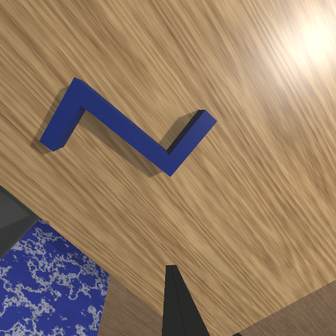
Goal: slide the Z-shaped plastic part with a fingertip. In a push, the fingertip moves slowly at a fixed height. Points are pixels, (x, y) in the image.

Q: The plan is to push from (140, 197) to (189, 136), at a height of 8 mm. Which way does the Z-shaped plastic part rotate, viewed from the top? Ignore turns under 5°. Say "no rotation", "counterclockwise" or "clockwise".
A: counterclockwise

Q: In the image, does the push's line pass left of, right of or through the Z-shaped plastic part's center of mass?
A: Right of it
